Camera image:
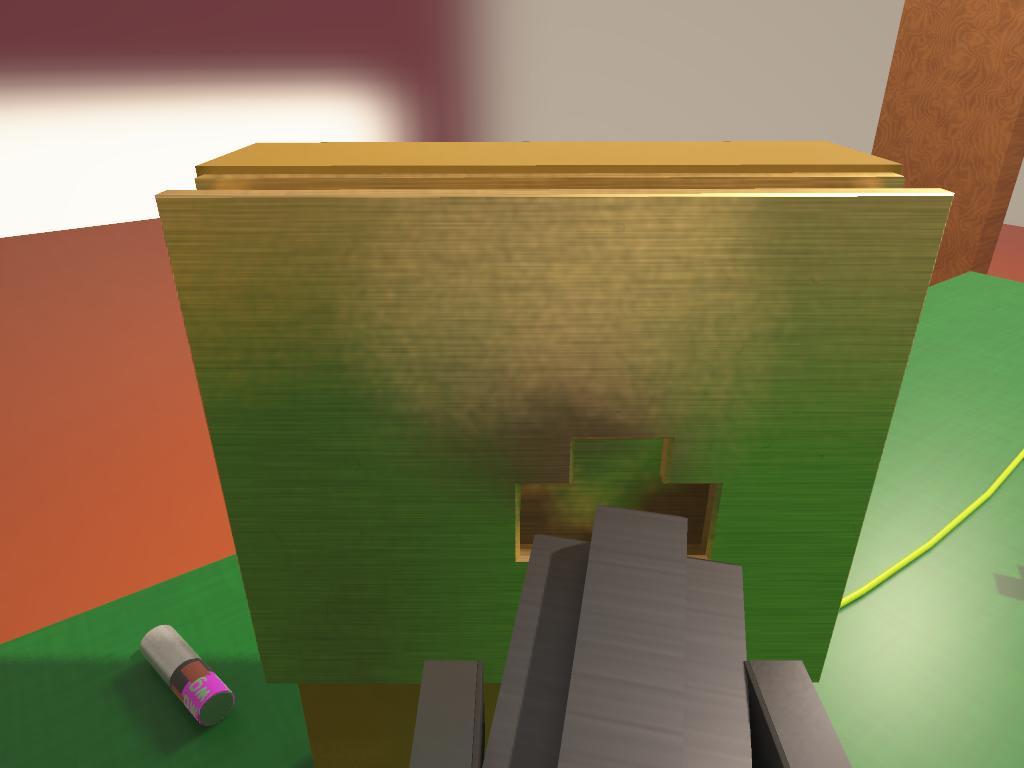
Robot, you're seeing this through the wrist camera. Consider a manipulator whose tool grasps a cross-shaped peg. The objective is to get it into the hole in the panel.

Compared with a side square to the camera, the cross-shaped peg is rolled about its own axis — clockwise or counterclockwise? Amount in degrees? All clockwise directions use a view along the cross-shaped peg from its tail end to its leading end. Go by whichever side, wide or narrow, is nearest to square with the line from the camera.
clockwise, 2°
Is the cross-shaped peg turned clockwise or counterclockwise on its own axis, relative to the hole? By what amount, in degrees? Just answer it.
0°
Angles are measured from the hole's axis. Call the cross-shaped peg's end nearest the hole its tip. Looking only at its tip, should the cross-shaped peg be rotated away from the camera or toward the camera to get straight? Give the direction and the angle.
Away from the camera, 11°
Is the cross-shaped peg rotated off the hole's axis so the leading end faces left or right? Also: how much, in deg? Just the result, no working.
right, 15°
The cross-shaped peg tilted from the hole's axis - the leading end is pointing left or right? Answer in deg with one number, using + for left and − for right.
-15
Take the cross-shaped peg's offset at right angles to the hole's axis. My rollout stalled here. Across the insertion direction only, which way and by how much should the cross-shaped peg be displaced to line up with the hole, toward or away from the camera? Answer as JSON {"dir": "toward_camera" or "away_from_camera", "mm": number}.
{"dir": "away_from_camera", "mm": 1}
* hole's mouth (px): (616,523)
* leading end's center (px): (632,569)
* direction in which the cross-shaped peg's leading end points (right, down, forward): [0.21, -0.64, 0.74]
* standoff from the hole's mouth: 1.5 cm
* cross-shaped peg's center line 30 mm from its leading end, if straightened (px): (663,703)
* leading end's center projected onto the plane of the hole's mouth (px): (621,519)
